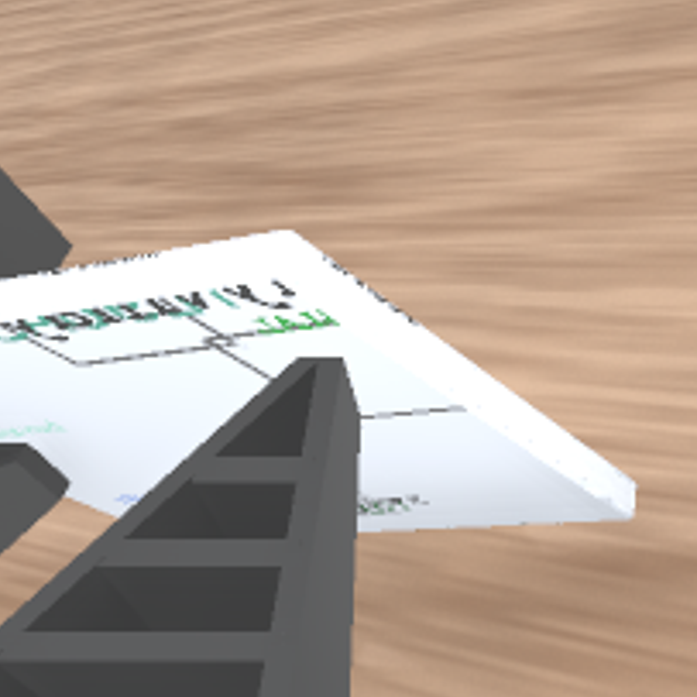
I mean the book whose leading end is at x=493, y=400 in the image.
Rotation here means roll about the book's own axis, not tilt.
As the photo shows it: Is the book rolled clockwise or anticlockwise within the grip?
Anticlockwise

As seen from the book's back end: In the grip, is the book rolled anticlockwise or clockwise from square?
Clockwise
